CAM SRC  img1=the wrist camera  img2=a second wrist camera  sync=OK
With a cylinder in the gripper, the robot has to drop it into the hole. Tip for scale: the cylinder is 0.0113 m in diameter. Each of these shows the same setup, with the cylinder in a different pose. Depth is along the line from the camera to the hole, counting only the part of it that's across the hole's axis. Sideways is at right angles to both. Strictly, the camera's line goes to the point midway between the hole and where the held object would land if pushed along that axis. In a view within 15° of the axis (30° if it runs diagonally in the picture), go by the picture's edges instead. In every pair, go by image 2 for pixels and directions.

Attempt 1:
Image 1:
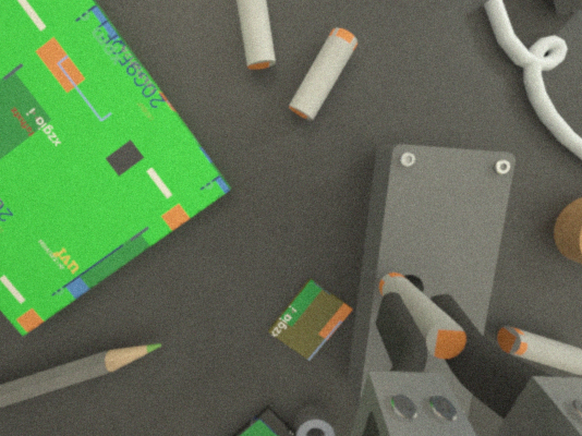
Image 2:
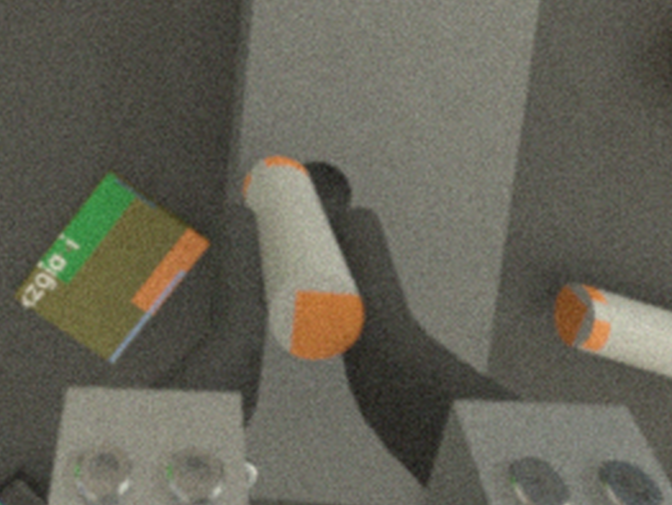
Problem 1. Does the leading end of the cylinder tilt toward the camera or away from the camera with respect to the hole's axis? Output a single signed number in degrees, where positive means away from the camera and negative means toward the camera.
0
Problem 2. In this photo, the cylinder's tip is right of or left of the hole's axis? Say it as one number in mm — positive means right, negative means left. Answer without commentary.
-6
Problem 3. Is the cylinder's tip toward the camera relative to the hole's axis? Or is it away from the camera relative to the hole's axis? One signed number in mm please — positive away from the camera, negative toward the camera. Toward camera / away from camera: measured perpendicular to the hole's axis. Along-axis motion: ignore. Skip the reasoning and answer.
-4
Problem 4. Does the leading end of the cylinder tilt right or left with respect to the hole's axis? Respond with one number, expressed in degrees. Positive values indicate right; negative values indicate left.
0
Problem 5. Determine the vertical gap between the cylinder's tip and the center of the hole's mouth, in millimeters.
1

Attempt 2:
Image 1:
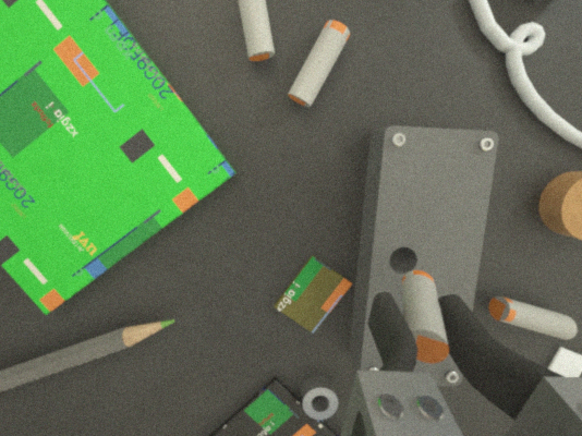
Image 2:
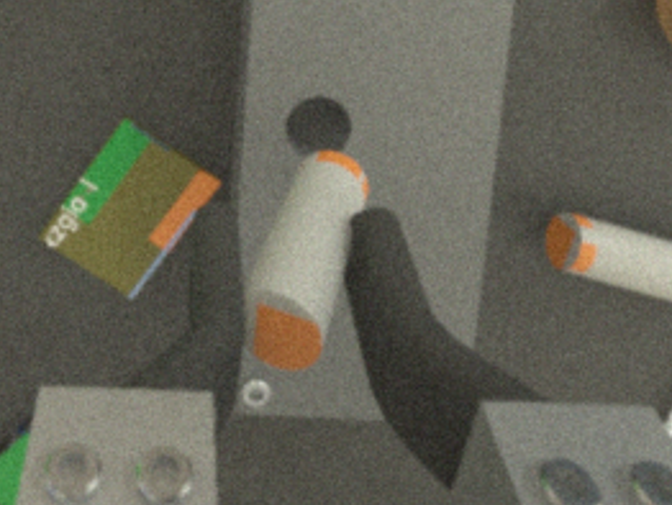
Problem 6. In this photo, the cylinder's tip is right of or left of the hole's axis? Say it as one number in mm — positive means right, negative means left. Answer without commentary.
-2
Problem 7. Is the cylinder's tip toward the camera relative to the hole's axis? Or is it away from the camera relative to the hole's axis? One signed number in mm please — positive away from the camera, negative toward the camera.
+4
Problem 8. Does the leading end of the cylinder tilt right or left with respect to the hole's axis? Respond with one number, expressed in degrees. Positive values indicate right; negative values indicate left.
+25
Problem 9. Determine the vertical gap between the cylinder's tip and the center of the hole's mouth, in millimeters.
13
